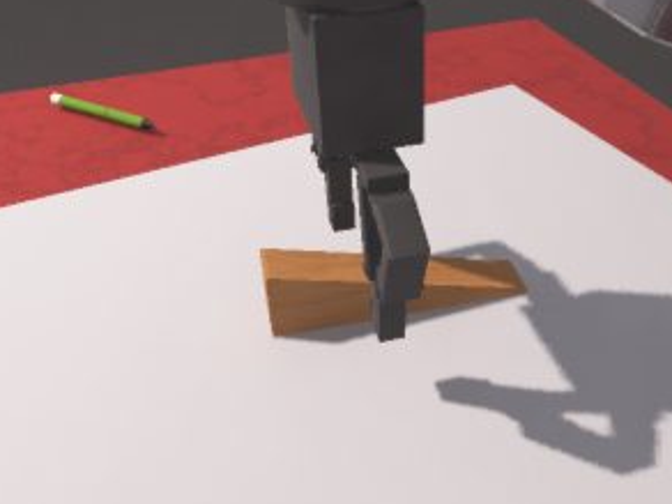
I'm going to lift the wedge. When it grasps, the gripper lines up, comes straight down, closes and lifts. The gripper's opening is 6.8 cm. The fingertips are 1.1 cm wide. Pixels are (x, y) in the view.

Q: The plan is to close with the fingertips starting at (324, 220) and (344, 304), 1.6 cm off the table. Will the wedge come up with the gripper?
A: Yes.
